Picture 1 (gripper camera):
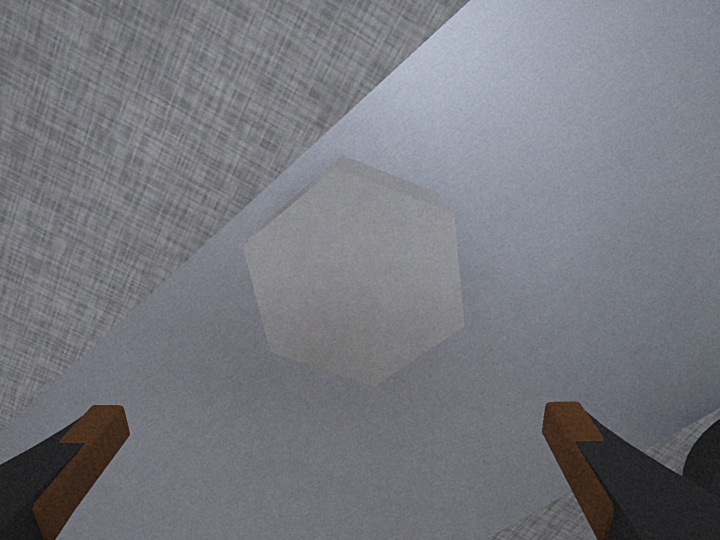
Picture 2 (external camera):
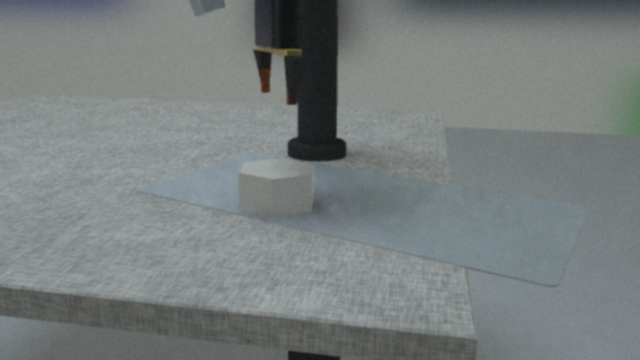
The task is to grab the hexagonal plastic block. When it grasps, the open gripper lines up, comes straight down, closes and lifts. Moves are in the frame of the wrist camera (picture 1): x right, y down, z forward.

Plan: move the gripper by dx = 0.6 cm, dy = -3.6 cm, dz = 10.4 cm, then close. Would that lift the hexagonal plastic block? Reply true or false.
true
